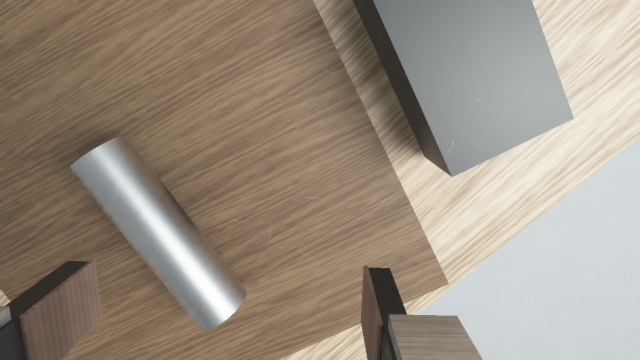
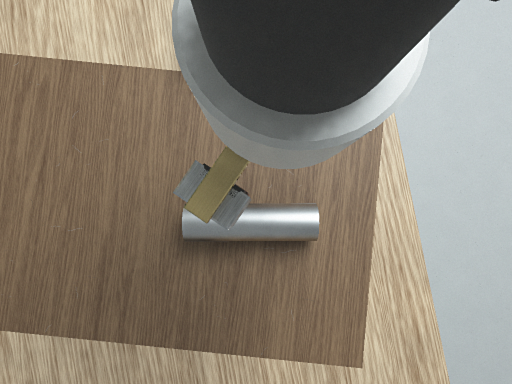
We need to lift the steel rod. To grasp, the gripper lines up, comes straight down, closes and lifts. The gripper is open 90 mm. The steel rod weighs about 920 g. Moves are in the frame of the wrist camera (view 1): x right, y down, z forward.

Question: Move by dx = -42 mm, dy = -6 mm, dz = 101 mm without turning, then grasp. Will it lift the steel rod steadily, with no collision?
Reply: No.

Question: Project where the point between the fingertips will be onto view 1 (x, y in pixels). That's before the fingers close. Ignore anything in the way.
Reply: (197, 233)

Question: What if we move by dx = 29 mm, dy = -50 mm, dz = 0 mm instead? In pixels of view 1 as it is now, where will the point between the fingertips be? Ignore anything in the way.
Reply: (314, 145)

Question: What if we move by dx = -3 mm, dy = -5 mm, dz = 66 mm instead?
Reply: (254, 245)
